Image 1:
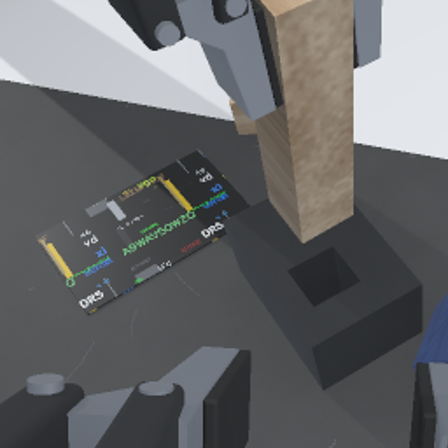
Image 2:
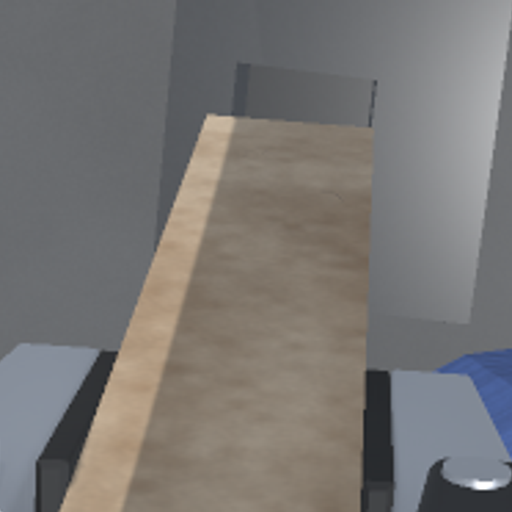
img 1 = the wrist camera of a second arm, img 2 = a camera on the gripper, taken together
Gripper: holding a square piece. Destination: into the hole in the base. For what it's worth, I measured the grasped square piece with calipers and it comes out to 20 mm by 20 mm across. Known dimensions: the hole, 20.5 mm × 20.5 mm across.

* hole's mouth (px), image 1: (323, 276)
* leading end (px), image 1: (311, 207)
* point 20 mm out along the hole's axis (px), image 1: (317, 243)
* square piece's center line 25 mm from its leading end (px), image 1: (307, 161)
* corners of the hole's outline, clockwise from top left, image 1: (287, 270), (333, 246), (360, 281), (314, 307)
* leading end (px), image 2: (286, 200)
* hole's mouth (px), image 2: (299, 141)
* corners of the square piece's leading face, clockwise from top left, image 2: (207, 114), (373, 128), (361, 281), (201, 269)
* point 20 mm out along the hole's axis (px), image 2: (292, 164)
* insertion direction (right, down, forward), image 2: [-0.04, -0.24, 0.97]
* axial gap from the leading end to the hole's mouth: 40 mm
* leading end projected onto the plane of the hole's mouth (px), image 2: (300, 148)
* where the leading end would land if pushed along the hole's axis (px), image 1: (325, 277)

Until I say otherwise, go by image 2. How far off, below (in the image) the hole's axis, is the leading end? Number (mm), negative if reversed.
1

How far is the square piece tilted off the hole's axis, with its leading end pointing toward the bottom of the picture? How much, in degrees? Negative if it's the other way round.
-9

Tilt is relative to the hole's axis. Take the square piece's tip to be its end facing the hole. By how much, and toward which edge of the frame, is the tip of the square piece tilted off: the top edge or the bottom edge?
9° toward the top edge

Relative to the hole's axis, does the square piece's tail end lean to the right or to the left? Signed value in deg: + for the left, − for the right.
1

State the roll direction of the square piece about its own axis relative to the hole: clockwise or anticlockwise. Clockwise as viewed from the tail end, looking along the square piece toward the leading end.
anticlockwise
